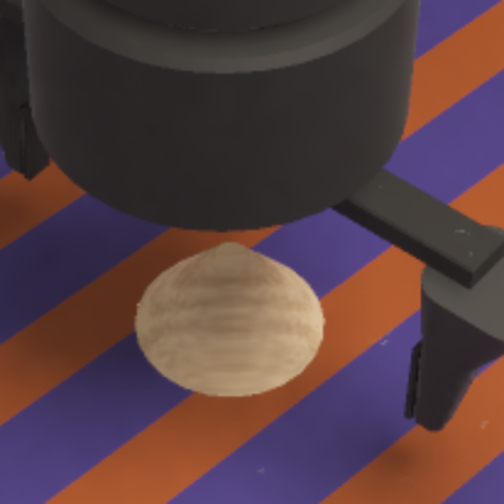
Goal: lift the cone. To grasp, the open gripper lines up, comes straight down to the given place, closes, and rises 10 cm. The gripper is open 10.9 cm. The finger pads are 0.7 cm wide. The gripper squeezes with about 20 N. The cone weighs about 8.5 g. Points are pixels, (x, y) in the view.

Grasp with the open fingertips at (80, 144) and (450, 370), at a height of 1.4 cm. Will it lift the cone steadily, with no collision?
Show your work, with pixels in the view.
Way in: clear.
The fingers overlap it by 0.4 cm from their tips.
They meet a corner or a slope.
That's too steep for friction to hold.
Answer: No.
